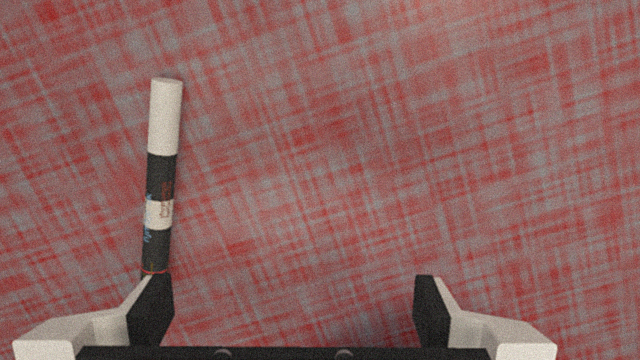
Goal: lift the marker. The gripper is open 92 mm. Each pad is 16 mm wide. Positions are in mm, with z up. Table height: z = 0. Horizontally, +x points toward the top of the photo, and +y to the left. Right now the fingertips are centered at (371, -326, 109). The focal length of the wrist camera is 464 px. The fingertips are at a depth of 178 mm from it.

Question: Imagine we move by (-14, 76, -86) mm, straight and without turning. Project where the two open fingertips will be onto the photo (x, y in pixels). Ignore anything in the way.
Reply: (88, 232) and (250, 233)

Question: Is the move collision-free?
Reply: Yes.

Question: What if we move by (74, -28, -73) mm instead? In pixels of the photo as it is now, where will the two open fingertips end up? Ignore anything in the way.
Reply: (261, 76) and (452, 77)
